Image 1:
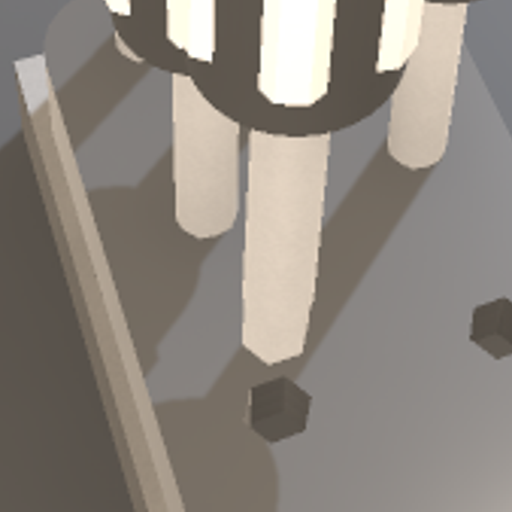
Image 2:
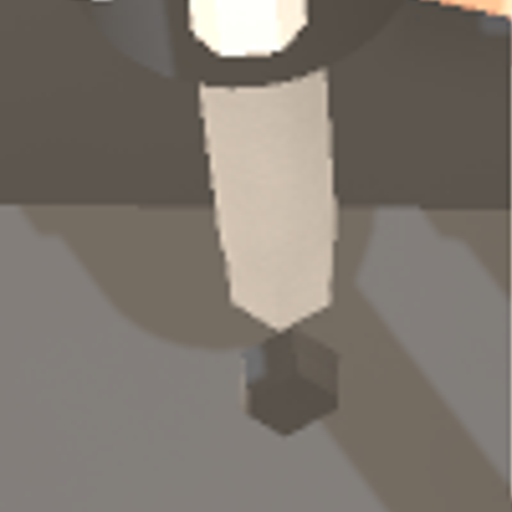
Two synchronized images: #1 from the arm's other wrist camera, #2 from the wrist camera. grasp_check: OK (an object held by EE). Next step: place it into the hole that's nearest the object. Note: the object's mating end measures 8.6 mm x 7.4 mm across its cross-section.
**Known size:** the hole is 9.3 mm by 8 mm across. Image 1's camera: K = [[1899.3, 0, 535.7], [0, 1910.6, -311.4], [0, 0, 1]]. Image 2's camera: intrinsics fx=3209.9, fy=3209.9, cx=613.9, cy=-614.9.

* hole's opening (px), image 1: (277, 409)
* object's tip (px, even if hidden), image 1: (275, 334)
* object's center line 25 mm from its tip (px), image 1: (283, 223)
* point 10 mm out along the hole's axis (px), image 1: (279, 372)
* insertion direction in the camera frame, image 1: [-0.12, 0.72, 0.69]
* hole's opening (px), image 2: (288, 381)
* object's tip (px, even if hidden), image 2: (283, 279)
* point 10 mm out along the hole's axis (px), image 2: (281, 333)
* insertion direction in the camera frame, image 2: [-0.03, 0.62, 0.78]
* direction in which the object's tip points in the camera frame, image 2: [-0.04, 0.60, 0.80]
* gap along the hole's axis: 19 mm
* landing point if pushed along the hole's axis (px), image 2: (296, 374)
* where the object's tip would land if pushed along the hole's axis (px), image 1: (272, 406)
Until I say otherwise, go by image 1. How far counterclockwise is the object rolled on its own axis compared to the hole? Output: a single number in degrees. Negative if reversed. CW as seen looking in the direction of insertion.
-1
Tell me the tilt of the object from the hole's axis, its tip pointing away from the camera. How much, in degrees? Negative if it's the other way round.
-1
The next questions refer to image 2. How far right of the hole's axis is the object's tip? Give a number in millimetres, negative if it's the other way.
1
